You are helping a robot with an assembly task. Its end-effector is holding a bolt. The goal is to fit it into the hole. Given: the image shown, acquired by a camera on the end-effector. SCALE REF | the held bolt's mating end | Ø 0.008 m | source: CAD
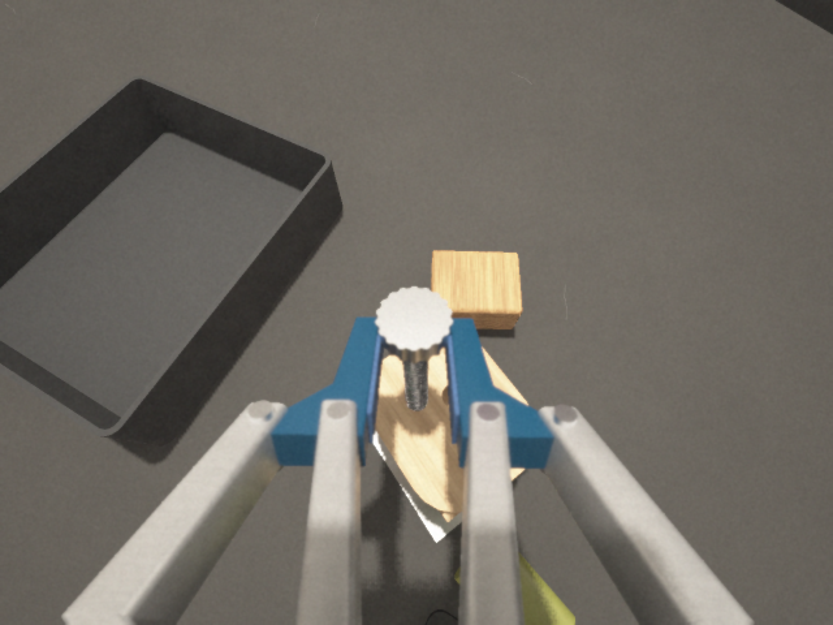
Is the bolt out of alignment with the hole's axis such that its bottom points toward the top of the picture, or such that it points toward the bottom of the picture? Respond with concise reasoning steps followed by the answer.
Bottom at (416, 401)
50 mm back along its center line: (414, 324)
If it were straight, that would be at (416, 361)
The difference has a component of 38.6 px toward the top of the picture
At about 3.82 px/mm, that's 38.6 / 3.82 = 10.1 mm
Its rear end leans asin(10.1 / 50) = 12° that way, so its bottom points toward the bottom of the picture
Answer: down
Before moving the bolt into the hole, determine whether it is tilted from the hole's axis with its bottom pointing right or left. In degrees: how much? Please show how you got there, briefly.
Bottom at (416, 401)
50 mm back along its center line: (414, 324)
If it were straight, that would be at (416, 361)
The difference has a component of 2.2 px left
At about 4.02 px/mm, that's 2.2 / 4.02 = 0.5 mm
Its rear end leans asin(0.5 / 50) = 1° that way, so its bottom points right
Answer: right, 1°
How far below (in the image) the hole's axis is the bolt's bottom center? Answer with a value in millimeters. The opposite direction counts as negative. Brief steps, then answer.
Bottom at (416, 401), hole at (454, 395)
Gap along the axis ≈ 7.0 mm
Pushed straight in, it lands at (416, 404)
Its miss has a component of 9.1 px toward the bottom of the picture
Scale that way ≈ 2.72 px/mm
Offset = 9.1 / 2.72 = 3.3 mm
Answer: 3.3
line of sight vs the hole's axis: 13°
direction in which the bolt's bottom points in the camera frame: [0.01, 0.59, 0.81]
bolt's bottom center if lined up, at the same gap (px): (456, 391)
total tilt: 12°
